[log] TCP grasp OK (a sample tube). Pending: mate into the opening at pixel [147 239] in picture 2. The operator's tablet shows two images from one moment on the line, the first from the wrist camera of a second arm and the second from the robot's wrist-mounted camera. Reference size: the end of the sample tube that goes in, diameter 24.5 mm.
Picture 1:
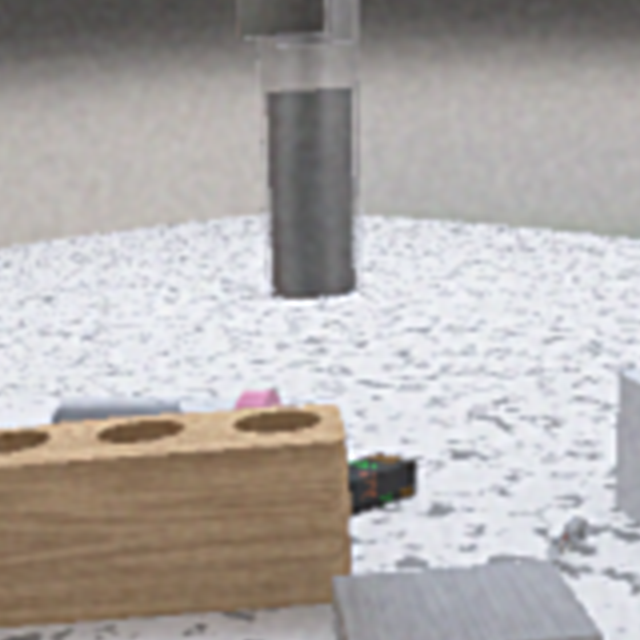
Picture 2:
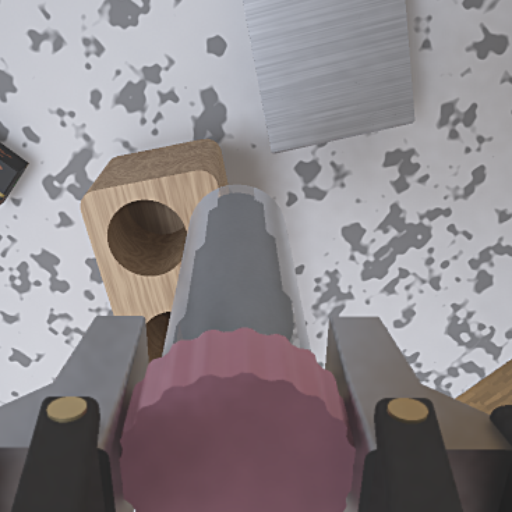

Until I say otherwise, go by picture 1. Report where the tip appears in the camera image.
(314, 292)
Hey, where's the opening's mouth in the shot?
(277, 421)
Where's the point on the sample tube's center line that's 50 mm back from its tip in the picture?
(309, 95)
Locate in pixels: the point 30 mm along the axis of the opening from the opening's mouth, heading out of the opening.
(272, 317)
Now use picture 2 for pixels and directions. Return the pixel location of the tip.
(237, 231)
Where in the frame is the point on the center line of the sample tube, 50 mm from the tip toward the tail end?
(237, 321)
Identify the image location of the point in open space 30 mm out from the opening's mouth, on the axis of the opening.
(134, 276)
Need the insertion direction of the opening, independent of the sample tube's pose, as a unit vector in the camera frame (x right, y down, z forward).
[0.01, -0.49, 0.87]
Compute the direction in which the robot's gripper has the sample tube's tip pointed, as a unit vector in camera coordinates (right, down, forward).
[0.01, -0.49, 0.87]
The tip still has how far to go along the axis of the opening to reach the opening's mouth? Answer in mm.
40.8 mm
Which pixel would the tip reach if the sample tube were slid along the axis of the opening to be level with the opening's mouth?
(237, 187)
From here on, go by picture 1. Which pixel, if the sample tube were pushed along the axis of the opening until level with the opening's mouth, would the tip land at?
(320, 448)
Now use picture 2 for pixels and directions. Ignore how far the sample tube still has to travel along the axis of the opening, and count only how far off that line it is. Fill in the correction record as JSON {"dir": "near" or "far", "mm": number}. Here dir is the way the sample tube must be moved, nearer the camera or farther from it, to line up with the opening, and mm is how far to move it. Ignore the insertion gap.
{"dir": "far", "mm": 22.9}
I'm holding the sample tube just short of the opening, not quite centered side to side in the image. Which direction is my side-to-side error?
Rightward.
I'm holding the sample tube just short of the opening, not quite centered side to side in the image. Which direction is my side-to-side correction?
Leftward.
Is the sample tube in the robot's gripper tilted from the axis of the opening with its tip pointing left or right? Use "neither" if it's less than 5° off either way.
neither
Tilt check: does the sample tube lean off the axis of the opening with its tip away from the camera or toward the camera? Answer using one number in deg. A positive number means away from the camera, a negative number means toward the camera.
0
